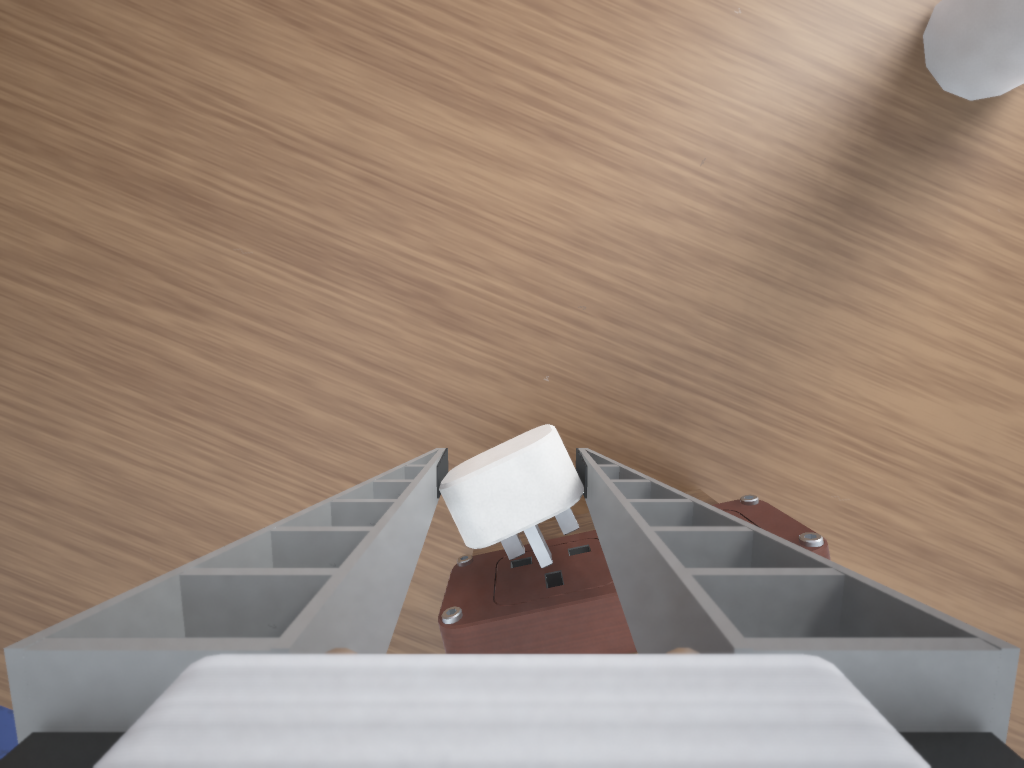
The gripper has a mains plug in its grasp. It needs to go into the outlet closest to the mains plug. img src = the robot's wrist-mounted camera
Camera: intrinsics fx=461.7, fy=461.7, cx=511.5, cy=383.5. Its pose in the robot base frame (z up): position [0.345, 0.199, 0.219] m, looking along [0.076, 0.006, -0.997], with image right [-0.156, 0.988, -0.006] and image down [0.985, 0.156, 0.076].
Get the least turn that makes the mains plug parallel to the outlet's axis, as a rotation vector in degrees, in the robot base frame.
[-1, 3, -13]
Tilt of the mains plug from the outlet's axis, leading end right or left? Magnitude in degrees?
right, 13°
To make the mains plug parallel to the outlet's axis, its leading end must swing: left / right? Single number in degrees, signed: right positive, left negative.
-13
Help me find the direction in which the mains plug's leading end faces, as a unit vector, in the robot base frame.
[0.82, 0.57, 0.05]
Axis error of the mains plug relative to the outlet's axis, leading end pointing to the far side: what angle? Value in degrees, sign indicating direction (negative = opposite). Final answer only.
-4
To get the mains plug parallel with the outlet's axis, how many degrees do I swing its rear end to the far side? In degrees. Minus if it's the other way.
-4
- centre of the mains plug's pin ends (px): [546, 553]
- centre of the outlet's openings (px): [552, 568]
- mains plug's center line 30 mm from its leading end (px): [509, 476]
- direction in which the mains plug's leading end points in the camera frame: [0.43, 0.90, 0.01]
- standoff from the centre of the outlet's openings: 6 mm
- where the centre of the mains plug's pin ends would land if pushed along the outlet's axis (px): [549, 568]
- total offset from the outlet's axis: 1 mm
